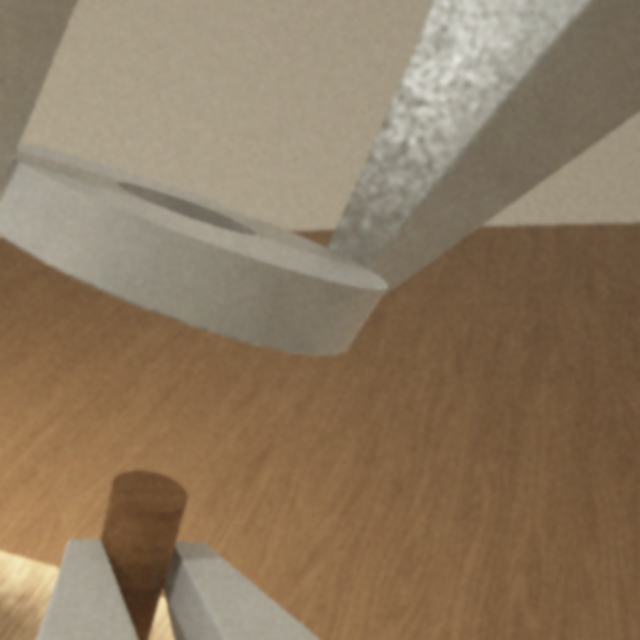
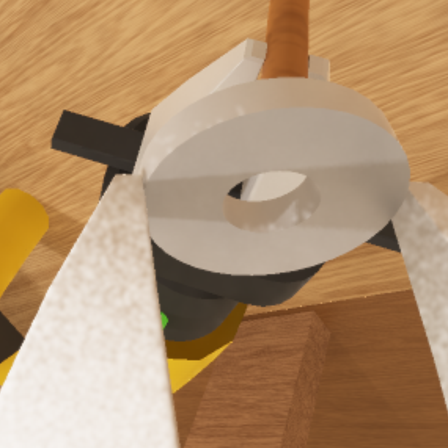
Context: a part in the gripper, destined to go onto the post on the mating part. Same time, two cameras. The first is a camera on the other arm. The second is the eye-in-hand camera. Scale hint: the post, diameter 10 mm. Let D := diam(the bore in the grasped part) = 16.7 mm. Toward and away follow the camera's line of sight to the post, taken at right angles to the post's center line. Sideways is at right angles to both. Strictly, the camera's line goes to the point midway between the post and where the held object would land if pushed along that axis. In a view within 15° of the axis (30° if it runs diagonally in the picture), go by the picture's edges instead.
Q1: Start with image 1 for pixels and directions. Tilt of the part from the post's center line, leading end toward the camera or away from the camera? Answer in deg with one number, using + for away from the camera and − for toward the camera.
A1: -7
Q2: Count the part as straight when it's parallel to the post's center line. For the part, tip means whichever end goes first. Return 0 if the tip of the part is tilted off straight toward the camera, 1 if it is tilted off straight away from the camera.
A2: 0
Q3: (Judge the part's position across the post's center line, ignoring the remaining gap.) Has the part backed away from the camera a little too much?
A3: Yes
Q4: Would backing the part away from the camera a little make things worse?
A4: Yes
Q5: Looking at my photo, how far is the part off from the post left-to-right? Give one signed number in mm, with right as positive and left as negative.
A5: -5.1 mm
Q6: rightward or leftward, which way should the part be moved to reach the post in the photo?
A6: rightward
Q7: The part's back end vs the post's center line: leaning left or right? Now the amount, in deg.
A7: 14° right
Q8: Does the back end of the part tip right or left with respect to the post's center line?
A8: Right
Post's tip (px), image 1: (149, 490)
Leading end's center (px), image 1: (156, 268)
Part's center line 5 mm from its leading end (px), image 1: (176, 227)
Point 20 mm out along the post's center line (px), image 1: (182, 355)
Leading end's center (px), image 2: (262, 172)
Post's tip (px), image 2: (283, 94)
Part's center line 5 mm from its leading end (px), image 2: (268, 193)
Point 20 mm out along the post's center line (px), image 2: (279, 156)
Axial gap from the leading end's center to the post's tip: 29.5 mm
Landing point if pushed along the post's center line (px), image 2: (271, 75)
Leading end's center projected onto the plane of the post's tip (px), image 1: (113, 474)
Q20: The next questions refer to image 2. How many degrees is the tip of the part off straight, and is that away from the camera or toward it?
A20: 3°, toward the camera
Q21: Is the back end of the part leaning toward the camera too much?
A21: No
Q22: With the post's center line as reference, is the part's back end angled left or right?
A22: Right
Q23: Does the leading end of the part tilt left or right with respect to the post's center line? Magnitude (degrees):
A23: 15° left
